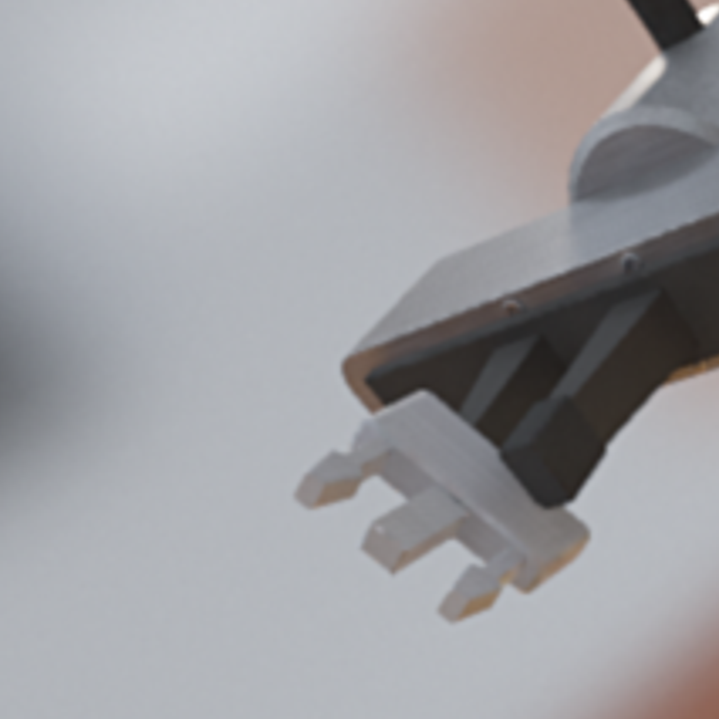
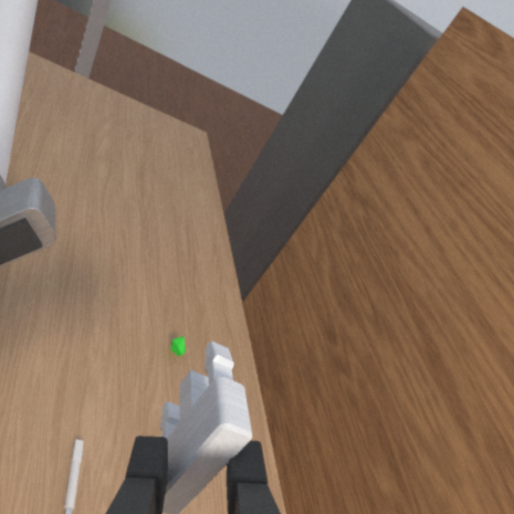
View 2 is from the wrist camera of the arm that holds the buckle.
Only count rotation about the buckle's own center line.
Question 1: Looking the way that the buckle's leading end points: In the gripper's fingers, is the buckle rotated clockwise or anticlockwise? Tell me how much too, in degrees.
Clockwise, 29 degrees
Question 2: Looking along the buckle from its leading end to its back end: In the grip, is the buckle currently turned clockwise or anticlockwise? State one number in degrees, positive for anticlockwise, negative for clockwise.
+29
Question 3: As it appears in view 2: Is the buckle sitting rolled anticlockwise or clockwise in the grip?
Clockwise
